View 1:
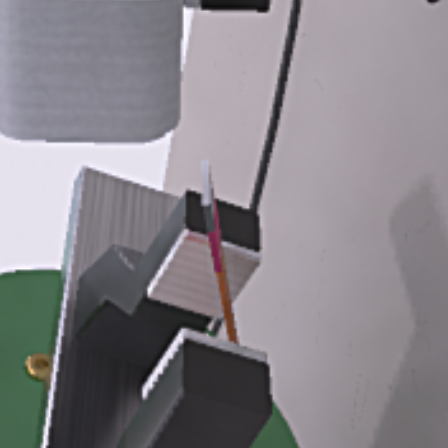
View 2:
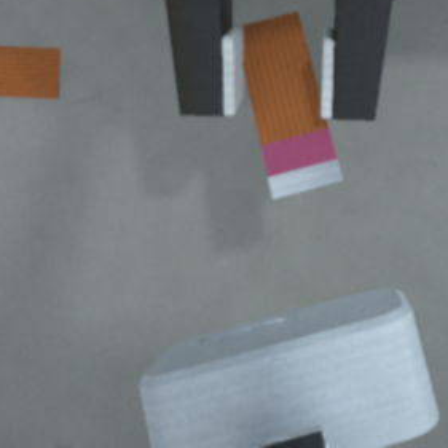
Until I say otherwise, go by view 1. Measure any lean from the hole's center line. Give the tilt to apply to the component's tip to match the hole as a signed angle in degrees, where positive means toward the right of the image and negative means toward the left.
+11.0°

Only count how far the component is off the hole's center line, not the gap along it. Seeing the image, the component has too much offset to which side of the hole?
The right

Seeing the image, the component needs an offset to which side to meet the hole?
The left

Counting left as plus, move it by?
9.3 mm

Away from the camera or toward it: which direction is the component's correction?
Toward the camera.

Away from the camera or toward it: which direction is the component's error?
Away from the camera.
